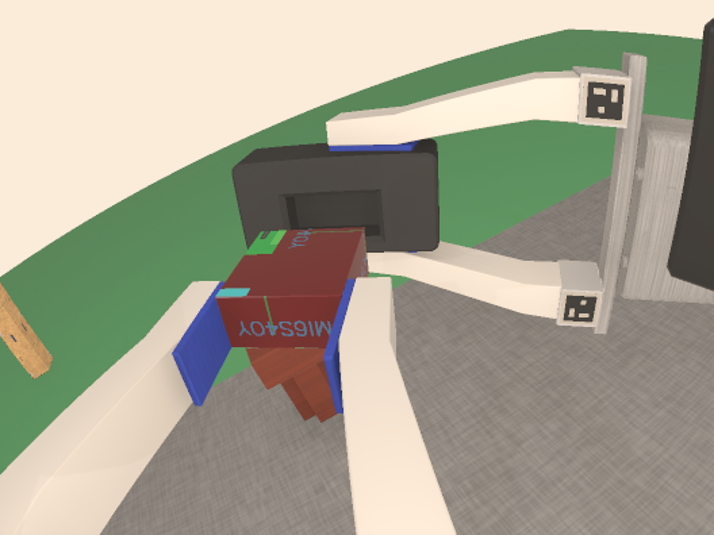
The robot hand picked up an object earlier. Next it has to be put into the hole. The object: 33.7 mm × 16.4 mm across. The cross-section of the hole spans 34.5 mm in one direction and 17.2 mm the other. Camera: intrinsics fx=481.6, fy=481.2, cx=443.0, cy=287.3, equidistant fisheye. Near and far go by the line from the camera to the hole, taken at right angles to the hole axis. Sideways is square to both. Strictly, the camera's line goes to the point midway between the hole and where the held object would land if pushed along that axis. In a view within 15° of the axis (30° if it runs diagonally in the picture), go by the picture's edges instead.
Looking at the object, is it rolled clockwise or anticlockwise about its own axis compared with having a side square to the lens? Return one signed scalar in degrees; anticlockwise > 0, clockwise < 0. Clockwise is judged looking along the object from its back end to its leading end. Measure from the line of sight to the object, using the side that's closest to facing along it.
31
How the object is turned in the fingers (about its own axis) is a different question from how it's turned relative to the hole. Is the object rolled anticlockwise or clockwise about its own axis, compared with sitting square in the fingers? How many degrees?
0°
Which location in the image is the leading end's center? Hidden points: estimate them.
(315, 252)
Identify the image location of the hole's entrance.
(331, 218)
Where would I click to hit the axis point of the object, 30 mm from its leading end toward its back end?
(290, 304)
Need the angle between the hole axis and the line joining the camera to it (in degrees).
27°
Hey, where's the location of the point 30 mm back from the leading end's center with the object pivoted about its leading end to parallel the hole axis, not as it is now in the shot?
(290, 304)
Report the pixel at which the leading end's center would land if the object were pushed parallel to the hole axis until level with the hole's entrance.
(331, 218)
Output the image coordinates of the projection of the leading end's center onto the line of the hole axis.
(315, 252)
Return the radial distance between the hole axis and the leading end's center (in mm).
0.0 mm
